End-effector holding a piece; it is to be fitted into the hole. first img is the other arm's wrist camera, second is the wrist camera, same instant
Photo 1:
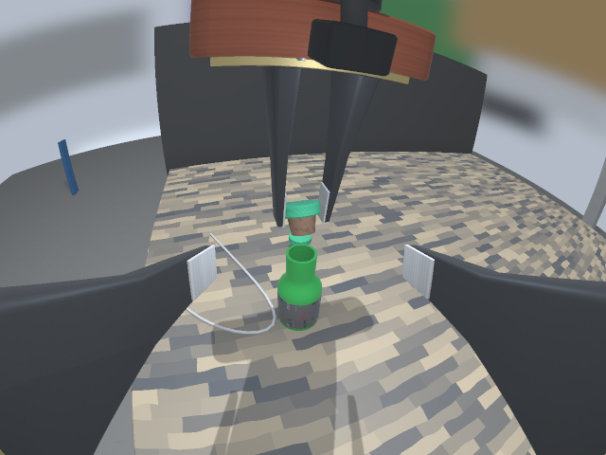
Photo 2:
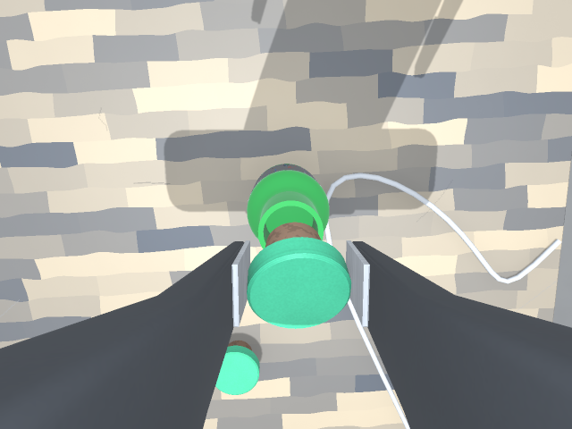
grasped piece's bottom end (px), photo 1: [303, 232]
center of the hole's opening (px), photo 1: [301, 253]
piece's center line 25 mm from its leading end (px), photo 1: [300, 203]
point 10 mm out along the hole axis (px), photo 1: [302, 244]
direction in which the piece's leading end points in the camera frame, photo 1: [0.11, 0.97, 0.23]
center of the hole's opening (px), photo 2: [290, 232]
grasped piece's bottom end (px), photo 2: [293, 244]
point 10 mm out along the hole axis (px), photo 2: [291, 239]
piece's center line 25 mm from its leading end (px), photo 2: [299, 294]
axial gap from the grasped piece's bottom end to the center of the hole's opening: 24 mm
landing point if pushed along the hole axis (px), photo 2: [291, 228]
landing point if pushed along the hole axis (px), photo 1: [302, 254]

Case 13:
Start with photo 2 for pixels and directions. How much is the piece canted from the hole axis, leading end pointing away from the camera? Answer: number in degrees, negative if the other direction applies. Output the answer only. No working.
-22

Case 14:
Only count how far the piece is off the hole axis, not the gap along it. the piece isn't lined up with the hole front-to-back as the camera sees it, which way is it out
forward, toward the camera

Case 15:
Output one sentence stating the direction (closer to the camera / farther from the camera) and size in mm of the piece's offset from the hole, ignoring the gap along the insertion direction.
The piece is 2 mm closer to the camera.

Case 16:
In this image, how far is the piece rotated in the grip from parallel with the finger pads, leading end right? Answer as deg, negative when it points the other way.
-4

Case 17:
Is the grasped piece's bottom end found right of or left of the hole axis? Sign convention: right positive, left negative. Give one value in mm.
0

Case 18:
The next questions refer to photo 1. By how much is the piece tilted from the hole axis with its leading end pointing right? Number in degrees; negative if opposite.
9

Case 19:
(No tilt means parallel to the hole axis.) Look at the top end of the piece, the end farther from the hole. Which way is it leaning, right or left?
Left
